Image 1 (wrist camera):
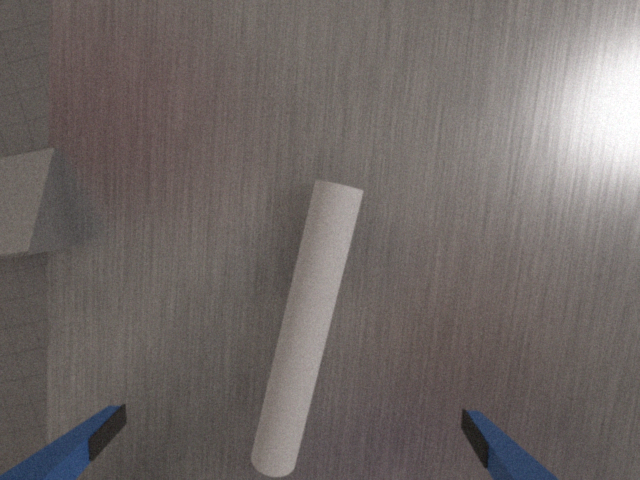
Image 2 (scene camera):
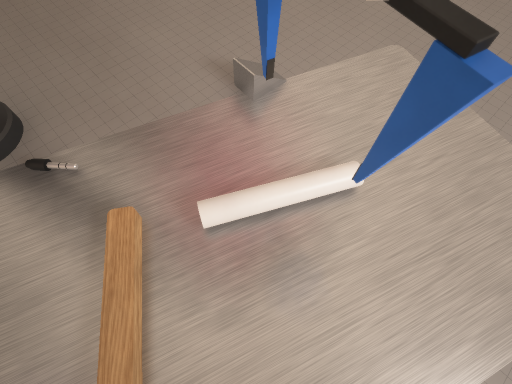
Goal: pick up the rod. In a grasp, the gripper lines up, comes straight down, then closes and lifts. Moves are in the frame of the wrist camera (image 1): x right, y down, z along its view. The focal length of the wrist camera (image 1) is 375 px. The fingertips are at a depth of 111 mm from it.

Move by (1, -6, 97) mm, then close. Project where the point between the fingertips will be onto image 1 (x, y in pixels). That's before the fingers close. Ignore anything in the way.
(307, 323)

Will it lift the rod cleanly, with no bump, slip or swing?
Yes.

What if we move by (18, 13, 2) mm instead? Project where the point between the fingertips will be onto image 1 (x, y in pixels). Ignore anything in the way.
(351, 457)

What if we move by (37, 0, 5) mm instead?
(413, 407)

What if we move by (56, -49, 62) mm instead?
(425, 245)

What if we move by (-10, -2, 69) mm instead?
(283, 343)
